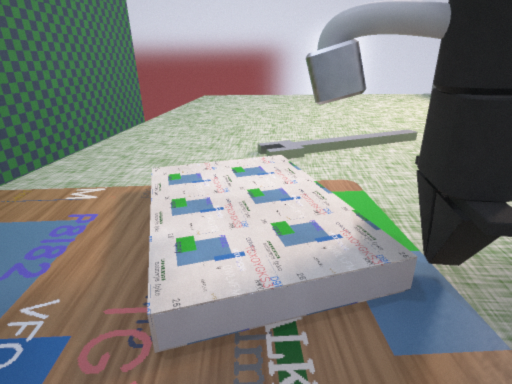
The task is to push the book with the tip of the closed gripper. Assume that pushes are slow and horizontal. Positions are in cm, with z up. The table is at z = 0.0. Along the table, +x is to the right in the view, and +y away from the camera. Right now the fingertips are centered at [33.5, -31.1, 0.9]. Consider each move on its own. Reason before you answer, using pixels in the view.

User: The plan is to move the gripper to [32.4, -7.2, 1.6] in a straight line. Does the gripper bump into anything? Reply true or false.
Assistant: Path of the gripper's tip: [440, 260] to [330, 144]
Height above the table: 0.9 cm to 1.6 cm
Nothing is in the way.
Answer: false

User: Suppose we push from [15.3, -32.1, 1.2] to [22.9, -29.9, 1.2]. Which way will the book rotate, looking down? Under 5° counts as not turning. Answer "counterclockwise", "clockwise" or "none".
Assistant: Center of mass: [244, 212]
Path: [115, 272] to [254, 247]
Looking along the push, its line passes 5.0 cm right of the center of mass.
Pushing on the right turns it counterclockwise.
Answer: counterclockwise
